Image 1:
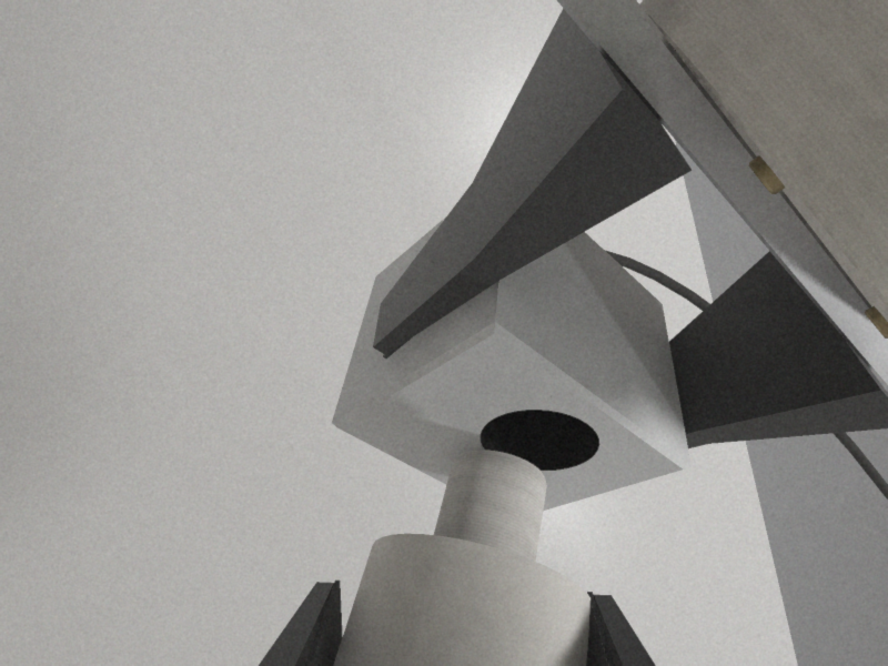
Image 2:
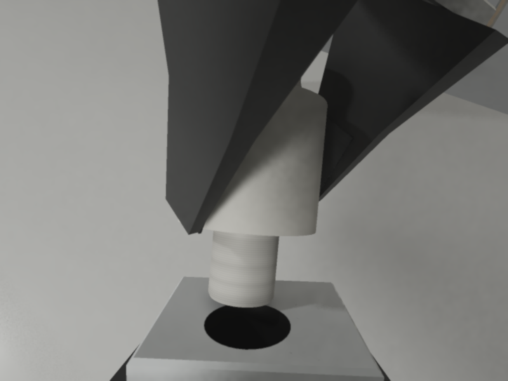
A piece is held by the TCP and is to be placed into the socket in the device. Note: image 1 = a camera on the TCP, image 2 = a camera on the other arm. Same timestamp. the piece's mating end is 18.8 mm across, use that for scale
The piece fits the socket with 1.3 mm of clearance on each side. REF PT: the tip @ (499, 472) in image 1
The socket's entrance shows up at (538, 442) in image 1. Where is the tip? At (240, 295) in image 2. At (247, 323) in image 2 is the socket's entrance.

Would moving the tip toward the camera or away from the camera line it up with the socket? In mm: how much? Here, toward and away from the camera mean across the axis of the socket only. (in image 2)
Toward, 12.3 mm
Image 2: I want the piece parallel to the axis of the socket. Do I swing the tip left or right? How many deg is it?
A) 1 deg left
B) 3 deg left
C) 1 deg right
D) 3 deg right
D
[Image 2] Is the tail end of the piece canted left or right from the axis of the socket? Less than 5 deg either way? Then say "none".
none
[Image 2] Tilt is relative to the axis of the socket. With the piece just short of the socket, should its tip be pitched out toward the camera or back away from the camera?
Back away from the camera
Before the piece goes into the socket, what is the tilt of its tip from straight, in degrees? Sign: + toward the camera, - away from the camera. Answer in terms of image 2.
+7°
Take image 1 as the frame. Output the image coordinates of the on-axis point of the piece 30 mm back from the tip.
(465, 638)
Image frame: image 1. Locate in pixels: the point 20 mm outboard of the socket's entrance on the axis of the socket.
(536, 552)
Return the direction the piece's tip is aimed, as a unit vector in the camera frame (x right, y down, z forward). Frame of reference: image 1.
[0.25, -0.77, 0.59]
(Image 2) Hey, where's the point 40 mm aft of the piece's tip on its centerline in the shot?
(253, 156)
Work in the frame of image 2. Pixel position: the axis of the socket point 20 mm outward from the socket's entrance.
(249, 244)
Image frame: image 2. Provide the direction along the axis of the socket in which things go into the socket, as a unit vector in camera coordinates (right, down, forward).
[-0.03, 0.99, 0.13]
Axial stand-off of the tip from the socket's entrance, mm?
1.3 mm
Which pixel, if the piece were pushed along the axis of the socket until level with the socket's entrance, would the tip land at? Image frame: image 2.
(240, 299)
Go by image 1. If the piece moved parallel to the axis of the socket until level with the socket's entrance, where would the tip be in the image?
(499, 466)
